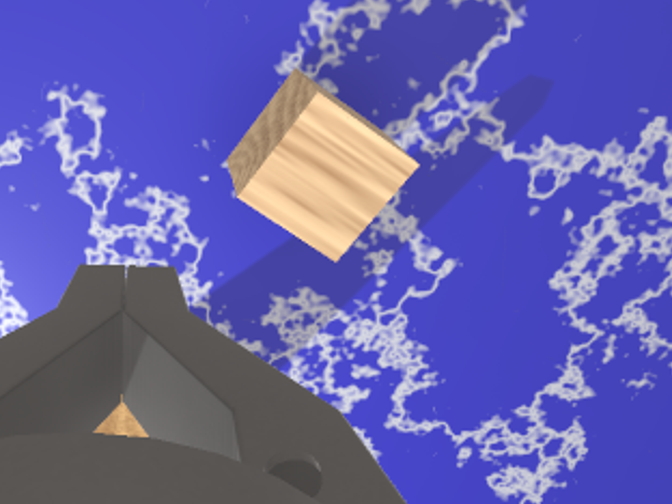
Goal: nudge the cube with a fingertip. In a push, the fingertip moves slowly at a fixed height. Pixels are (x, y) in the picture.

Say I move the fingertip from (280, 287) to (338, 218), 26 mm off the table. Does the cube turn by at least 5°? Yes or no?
Yes
